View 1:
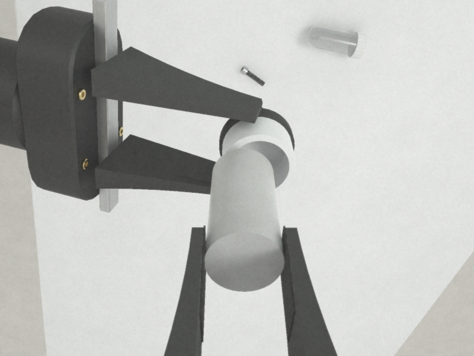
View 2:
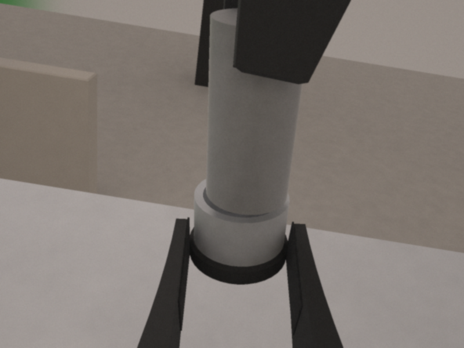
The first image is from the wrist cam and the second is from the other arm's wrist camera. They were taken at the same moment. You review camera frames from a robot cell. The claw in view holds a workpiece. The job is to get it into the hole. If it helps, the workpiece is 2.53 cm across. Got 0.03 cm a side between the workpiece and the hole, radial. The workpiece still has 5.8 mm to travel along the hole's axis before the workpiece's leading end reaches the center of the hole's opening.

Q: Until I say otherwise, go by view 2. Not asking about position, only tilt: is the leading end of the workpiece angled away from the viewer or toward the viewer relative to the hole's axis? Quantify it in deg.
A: 1 deg away
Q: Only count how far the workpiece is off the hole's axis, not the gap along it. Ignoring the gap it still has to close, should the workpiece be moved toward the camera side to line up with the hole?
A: No
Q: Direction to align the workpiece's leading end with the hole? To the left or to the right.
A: Left
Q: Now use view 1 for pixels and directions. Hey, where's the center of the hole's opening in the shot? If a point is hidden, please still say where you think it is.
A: (259, 167)
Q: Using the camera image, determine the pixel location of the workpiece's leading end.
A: (242, 175)
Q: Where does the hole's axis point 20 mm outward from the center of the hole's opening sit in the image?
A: (261, 194)
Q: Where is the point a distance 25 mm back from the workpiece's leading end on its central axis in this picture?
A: (243, 212)
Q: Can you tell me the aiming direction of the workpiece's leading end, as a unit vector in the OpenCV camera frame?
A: [0.00, -0.54, 0.84]
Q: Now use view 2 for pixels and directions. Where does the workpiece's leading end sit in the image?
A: (246, 191)
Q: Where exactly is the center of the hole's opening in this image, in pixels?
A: (241, 195)
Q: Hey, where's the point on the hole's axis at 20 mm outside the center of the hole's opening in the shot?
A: (245, 140)
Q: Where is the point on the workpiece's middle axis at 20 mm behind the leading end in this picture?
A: (251, 132)
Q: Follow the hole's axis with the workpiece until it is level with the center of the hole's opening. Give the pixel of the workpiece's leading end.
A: (245, 206)
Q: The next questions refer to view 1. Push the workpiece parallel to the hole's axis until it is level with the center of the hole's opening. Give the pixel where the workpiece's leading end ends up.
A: (242, 168)
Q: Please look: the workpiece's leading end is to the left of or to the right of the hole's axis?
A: Left
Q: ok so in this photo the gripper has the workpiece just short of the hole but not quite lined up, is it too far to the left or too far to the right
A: too far to the left
